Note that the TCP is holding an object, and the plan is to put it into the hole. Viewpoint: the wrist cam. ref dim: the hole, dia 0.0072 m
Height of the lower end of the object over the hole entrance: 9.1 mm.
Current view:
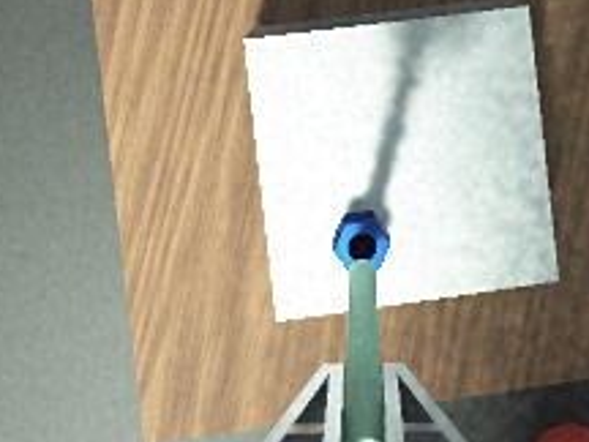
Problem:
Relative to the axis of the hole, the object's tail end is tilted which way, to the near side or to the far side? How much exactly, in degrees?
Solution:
1° to the near side

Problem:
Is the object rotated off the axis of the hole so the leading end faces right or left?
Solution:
right

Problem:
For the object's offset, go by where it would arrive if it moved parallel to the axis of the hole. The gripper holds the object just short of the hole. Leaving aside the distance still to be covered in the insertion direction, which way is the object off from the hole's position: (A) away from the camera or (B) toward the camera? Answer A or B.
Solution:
A

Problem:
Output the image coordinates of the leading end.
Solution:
(362, 272)

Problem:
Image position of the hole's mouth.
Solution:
(362, 247)

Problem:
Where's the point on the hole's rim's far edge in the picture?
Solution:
(364, 261)

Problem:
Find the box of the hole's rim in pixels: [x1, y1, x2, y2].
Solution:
[348, 233, 375, 261]

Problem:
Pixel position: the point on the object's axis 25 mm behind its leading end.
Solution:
(362, 313)
